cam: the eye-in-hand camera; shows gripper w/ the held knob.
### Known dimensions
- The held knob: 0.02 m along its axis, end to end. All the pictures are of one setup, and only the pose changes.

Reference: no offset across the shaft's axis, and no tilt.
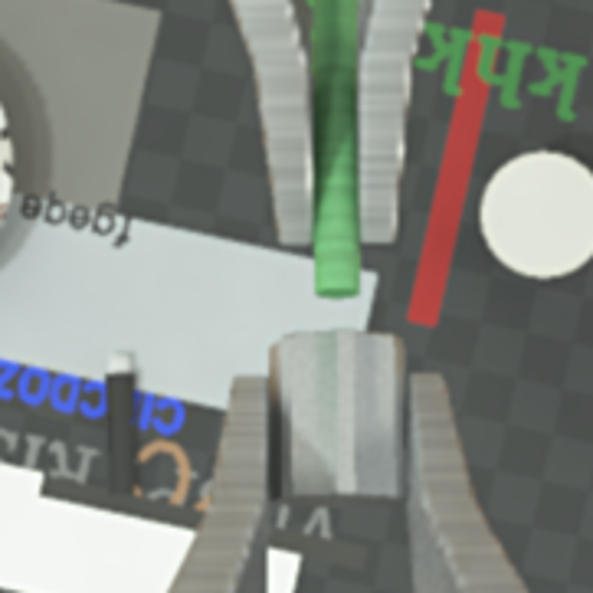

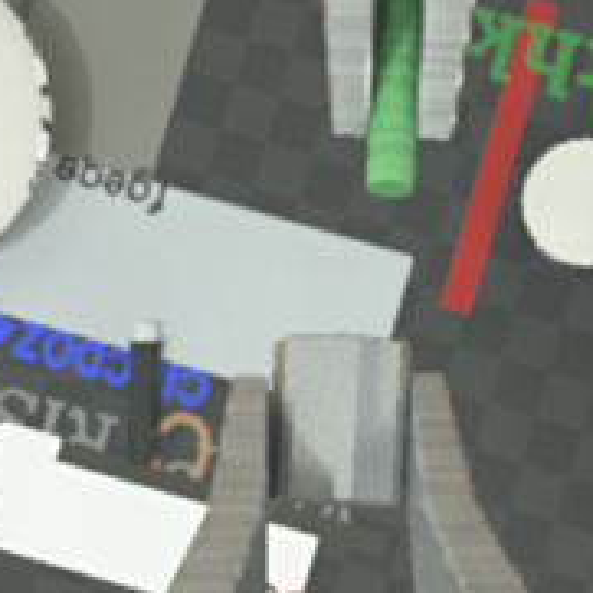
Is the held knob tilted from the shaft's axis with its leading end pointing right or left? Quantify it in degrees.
0°

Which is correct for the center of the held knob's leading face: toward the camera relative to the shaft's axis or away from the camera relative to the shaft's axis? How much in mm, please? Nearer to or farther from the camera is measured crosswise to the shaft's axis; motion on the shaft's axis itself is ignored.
Away, 9.0 mm

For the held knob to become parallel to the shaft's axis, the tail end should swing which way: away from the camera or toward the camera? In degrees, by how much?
Toward, 4°
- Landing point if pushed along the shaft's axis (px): (351, 211)
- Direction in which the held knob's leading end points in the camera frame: [0.06, -1.00, 0.08]
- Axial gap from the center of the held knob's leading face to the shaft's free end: 17.6 mm
